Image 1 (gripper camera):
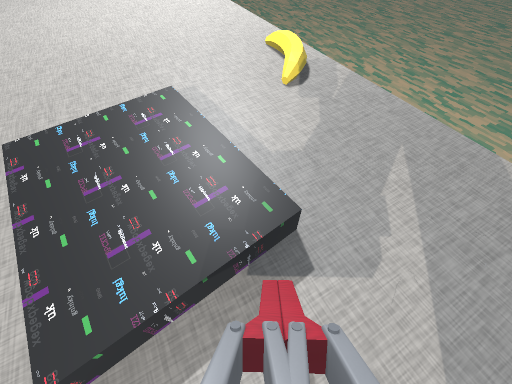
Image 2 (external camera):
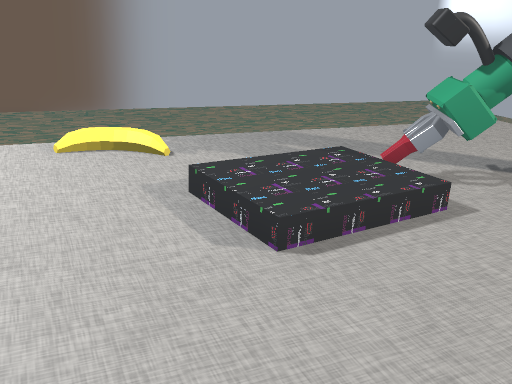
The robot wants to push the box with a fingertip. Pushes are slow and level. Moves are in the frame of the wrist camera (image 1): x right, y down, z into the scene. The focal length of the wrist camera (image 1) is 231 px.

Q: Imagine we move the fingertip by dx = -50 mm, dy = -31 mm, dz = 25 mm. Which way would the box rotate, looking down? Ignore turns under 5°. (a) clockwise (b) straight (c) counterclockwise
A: b

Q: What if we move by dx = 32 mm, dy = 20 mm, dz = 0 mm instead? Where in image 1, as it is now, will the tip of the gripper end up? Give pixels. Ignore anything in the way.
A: (331, 326)

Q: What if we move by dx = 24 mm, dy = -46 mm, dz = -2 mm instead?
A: (319, 214)

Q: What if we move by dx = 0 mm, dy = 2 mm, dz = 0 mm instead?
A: (277, 295)

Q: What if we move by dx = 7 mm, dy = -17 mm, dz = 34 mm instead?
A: (282, 249)
